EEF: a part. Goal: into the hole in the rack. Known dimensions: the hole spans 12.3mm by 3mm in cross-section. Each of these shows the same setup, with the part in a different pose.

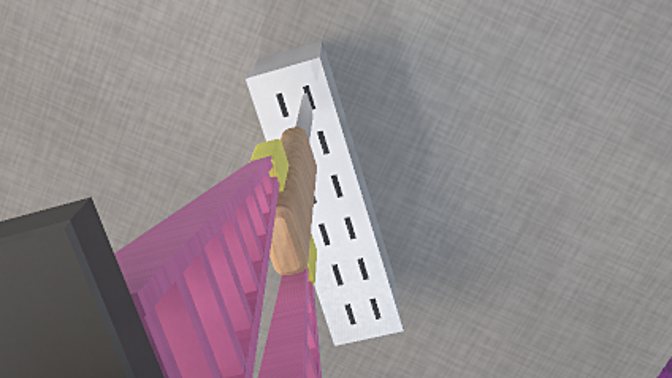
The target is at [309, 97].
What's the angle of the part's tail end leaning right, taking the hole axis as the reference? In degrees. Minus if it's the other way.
0
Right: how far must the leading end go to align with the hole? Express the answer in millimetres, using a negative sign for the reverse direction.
0
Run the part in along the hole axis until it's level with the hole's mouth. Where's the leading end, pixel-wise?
[309, 97]
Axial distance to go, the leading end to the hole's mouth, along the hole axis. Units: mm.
Hard to tell from this far: about 0 to 19 mm. A closer look would settle it.

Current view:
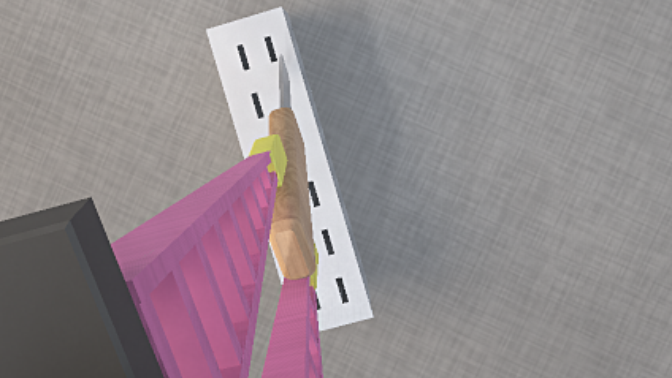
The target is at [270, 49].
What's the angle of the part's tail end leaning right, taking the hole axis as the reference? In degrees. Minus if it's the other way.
5
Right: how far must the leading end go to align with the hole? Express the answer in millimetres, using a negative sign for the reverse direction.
-6
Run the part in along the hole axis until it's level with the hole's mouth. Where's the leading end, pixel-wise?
[284, 62]
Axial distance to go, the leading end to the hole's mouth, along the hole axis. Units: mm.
Hard to tell when looking along the axis: about 0 to 15 mm. A look from the side would help.

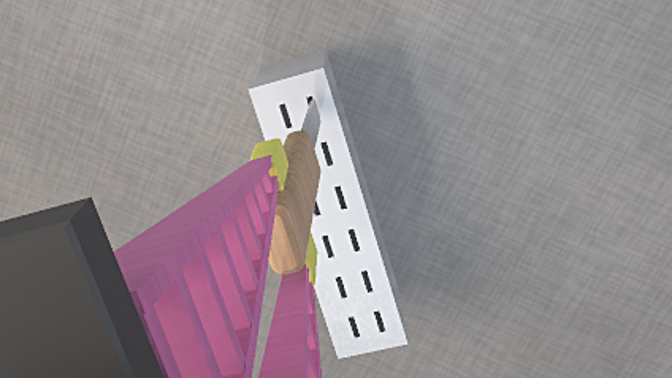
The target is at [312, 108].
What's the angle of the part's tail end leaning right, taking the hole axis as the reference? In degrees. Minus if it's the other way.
-2
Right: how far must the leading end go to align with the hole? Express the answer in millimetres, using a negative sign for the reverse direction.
-2
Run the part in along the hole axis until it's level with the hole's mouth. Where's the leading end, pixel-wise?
[316, 107]
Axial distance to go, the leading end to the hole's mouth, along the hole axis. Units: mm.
Hard to tell from this far: about 0 to 14 mm. A closer look would settle it.

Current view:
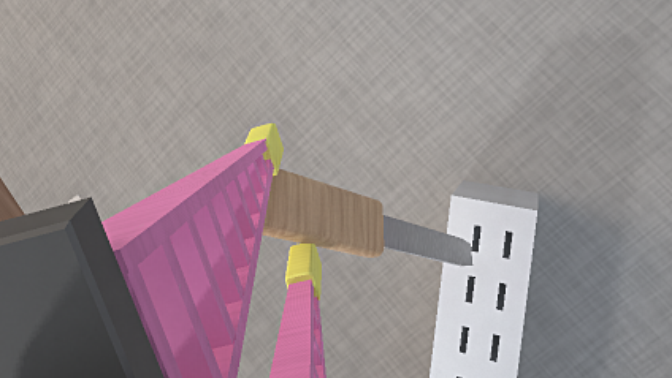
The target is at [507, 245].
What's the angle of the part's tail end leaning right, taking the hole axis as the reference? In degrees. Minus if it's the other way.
-22
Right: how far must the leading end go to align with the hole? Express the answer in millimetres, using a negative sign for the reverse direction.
13
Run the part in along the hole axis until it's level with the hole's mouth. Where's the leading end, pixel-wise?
[477, 239]
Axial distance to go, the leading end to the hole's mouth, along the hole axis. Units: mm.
Hard to tell when looking along the axis: about 8 to 39 mm. A look from the side would help.

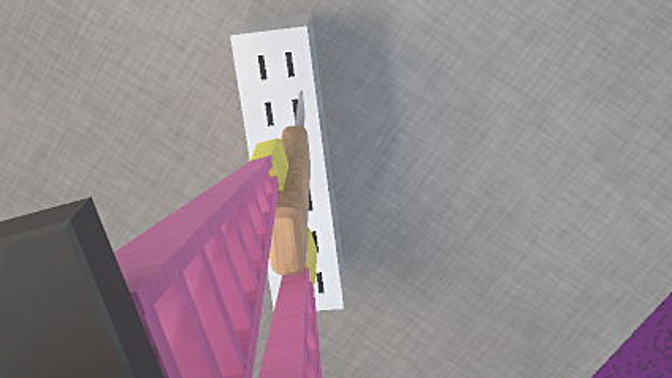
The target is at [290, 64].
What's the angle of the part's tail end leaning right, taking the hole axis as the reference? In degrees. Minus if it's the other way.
1
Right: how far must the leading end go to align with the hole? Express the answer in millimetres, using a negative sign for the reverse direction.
-7
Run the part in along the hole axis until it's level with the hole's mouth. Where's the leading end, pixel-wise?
[304, 93]
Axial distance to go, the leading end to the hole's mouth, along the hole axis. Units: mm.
Hard to tell when looking along the axis: about 0 to 23 mm. A look from the side would help.

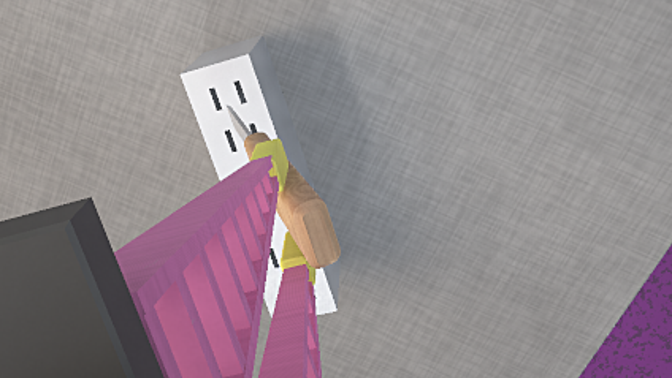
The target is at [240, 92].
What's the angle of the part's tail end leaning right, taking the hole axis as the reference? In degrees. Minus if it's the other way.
21
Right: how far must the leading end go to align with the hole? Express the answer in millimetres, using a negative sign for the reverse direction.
0
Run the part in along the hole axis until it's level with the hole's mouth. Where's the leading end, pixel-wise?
[240, 97]
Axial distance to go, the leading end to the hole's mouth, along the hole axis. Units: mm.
25 mm

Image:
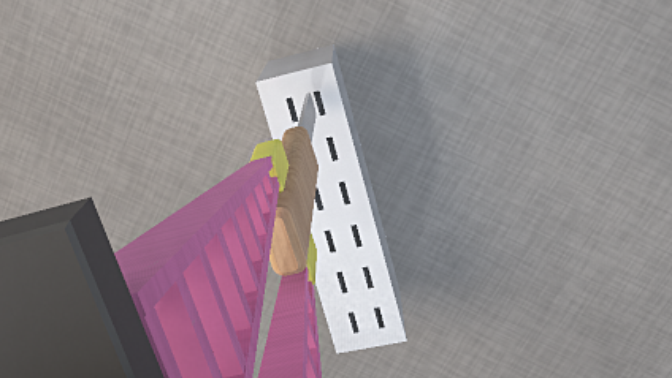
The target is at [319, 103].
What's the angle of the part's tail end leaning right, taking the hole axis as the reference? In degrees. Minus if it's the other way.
0
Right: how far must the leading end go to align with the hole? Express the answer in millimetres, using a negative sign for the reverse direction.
4
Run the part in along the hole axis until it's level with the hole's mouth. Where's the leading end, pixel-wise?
[312, 99]
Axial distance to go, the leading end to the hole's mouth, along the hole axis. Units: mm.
Hard to tell from this far: about 0 to 15 mm. A closer look would settle it.

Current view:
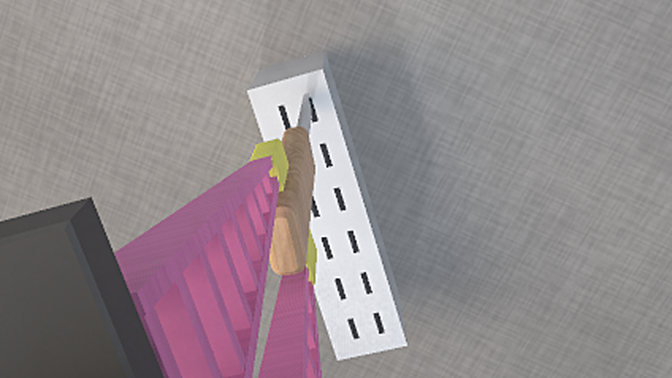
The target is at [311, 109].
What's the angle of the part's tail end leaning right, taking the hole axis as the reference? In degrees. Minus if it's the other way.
0
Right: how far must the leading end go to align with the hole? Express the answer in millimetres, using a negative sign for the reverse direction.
2
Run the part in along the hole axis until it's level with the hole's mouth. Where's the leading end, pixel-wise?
[308, 101]
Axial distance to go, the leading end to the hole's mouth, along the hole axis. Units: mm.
Hard to tell from this far: about 0 to 13 mm. A closer look would settle it.
